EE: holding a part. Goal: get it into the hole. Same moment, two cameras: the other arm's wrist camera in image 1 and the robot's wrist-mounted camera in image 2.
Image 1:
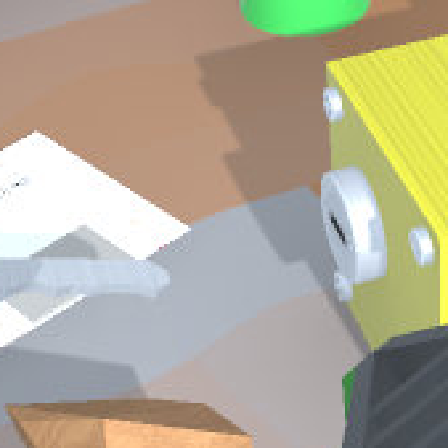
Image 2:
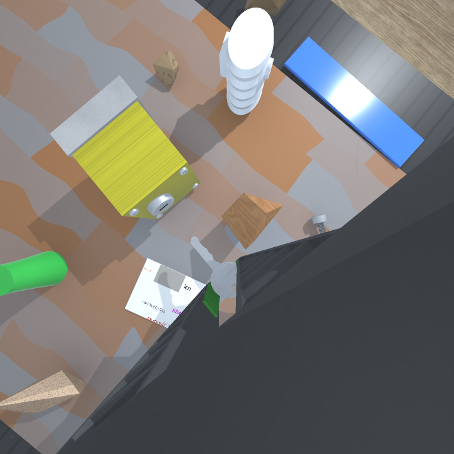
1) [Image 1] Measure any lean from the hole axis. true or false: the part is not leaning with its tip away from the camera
false

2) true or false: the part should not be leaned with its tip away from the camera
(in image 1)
true

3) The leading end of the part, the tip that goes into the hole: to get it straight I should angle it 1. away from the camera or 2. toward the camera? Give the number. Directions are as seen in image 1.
2

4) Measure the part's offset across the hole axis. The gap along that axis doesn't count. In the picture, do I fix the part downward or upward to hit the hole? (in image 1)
Fix it upward in the picture.

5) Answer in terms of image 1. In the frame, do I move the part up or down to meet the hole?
up

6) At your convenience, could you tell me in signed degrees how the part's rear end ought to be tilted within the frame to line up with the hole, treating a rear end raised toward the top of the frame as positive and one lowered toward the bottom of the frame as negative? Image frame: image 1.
-12.9°

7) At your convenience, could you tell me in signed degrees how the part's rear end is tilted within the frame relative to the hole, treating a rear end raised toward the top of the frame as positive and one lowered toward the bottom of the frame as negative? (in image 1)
+12.9°

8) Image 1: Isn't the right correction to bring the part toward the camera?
No

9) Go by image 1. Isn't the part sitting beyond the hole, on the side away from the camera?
No

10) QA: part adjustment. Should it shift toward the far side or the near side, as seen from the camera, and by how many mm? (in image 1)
Far side, 2.2 mm
